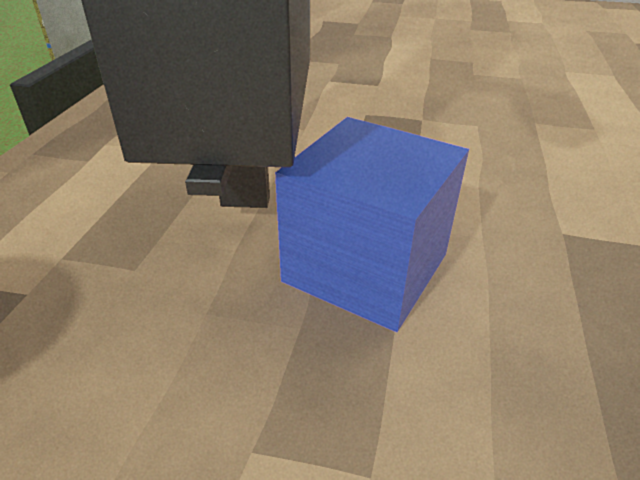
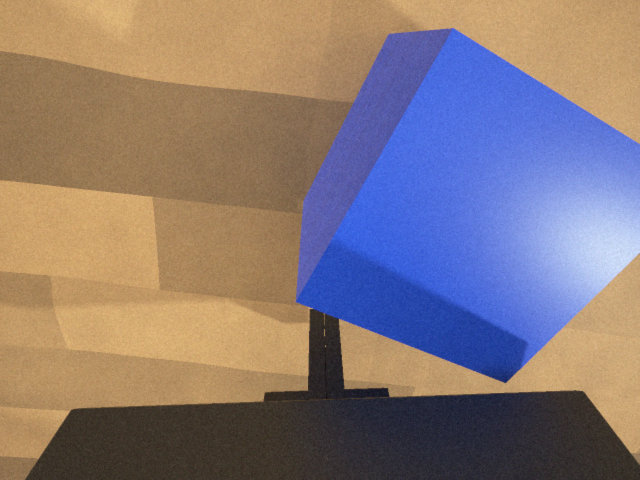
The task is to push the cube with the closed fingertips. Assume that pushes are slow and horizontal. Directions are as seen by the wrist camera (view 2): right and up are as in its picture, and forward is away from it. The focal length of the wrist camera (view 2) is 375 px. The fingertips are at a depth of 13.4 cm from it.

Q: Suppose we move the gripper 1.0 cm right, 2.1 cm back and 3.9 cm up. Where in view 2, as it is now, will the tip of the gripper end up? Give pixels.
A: (359, 218)

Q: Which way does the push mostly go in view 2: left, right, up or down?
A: up

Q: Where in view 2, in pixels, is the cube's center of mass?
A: (443, 196)

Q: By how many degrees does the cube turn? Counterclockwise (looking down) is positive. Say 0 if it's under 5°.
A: -7

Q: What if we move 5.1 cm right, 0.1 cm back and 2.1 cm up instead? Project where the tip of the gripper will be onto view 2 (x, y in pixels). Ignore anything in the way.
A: (469, 272)
